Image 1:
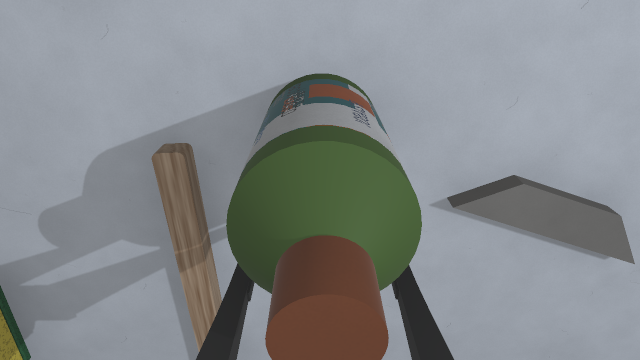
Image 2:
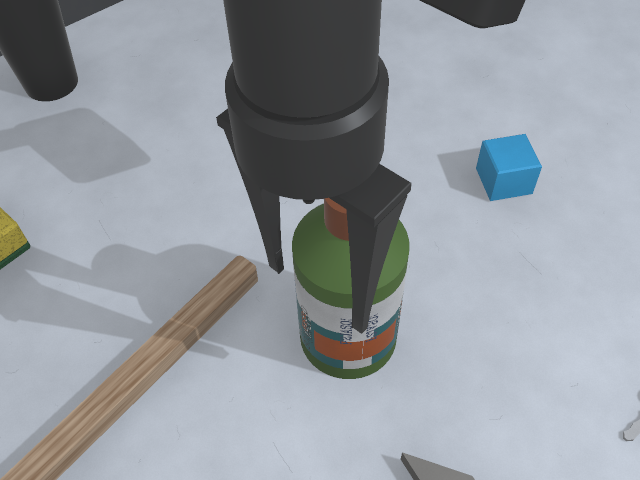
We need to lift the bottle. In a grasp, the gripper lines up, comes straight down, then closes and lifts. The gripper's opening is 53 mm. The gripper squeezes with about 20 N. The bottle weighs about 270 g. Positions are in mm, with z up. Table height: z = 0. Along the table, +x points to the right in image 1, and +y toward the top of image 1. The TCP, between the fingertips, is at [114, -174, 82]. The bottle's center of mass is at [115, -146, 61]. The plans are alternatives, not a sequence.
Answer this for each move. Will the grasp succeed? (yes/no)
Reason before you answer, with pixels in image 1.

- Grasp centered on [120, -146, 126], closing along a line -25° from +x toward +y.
Open fingertips: [253, 241] and [423, 306]
Their height above the table: 126 mm
Way in: clear.
The fingers overlap it by 23 mm from their tips.
Width at the pads: 28 mm
Once gripped, the pads press on it about 5° from head-on.
Weight: about 270 g
Center of mass: [322, 176], 2 mm horizontally from the middle of where it's gripped
The pads can hold that.
Answer: yes

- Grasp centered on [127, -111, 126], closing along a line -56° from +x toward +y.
Open fingertips: [316, 67] and [430, 237]
Their height above the table: 126 mm
Way in: clear.
Between the pads: nothing. They close 14 mm to the side of it.
Answer: no

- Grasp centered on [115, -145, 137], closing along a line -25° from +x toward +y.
Open fingertips: [227, 265] and [415, 334]
Their height above the table: 137 mm
Way in: clear.
The fingers overlap it by 12 mm from their tips.
Width at the pads: 27 mm
Once gripped, the pads press on it head-on.
Weight: about 270 g
Center of mass: [322, 176], 2 mm horizontally from the middle of where it's gripped
The pads can hold that.
Answer: yes

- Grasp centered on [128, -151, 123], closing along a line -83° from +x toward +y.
Open fingertips: [362, 203] and [375, 346]
Their height above the table: 123 mm
Way in: clear.
The fingers overlap it by 26 mm from their tips.
They meet a corner or a slope.
That's too steep for friction to hold.
Answer: no

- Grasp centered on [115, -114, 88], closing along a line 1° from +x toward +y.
Open fingertips: [244, 125] and [404, 122]
Their height above the table: 88 mm
Way in: clear.
The fingers overlap it by 18 mm from their tips.
They meet a corner or a slope.
That's too steep for friction to hold.
Answer: no

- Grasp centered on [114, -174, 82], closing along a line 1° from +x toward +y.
Open fingertips: [257, 261] and [386, 259]
Their height above the table: 82 mm
Way in: clear.
The fingers overlap it by 29 mm from their tips.
They meet a corner or a slope.
That's too steep for friction to hold.
Answer: no
